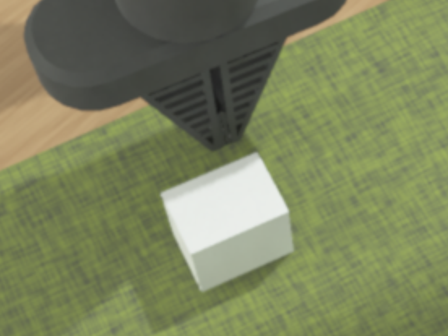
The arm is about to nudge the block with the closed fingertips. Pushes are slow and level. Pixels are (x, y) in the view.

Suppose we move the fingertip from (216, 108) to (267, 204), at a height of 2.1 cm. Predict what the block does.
It slides, and turns clockwise by about 35° (seen from above).
